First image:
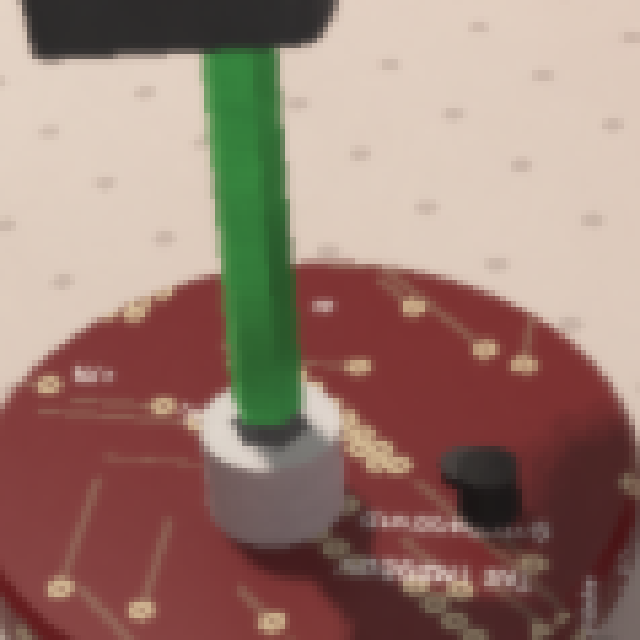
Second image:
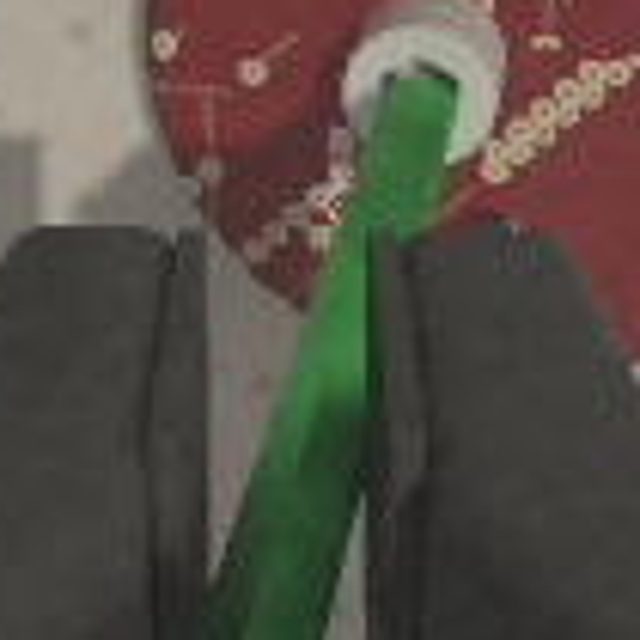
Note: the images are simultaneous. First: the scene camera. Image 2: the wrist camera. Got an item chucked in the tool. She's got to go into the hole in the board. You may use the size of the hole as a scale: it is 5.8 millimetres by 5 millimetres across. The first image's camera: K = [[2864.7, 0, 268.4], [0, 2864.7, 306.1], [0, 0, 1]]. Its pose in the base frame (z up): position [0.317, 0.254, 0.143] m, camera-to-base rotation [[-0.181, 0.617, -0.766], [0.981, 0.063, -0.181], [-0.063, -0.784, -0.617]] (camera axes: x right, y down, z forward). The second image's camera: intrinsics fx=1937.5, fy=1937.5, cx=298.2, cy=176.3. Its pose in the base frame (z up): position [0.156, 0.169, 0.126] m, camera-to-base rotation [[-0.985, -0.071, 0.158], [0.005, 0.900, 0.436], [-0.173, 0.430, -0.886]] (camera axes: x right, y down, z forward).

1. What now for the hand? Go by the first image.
It's lined up and straight, so guide it straight in.
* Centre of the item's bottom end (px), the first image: (268,407)
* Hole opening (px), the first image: (270,423)
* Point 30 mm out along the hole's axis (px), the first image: (240,64)
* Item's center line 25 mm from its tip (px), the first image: (243,110)
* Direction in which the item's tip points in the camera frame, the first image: [0.06, 0.78, 0.62]
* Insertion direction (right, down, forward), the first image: [0.06, 0.78, 0.62]
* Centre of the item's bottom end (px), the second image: (419,106)
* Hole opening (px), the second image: (419,98)
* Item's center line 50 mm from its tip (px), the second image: (271,602)
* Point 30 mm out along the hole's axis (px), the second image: (348,335)
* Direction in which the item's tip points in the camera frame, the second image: [0.17, -0.43, 0.89]
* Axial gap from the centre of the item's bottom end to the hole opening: 1.4 mm
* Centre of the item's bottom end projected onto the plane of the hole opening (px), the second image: (421,97)
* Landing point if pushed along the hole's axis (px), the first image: (269,422)
